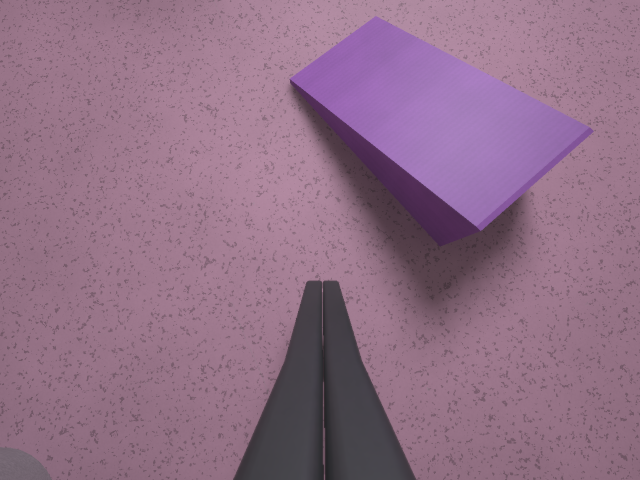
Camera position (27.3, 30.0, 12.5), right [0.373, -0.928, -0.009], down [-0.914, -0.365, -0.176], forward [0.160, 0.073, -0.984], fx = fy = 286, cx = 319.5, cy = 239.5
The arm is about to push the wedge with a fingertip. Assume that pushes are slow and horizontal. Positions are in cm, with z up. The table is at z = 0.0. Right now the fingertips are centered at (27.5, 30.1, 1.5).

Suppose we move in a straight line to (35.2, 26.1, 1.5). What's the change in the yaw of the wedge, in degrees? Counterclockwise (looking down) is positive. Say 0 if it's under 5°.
33

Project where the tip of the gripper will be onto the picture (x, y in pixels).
(483, 146)

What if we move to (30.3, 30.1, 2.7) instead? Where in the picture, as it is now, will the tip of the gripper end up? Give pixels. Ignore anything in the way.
(351, 209)
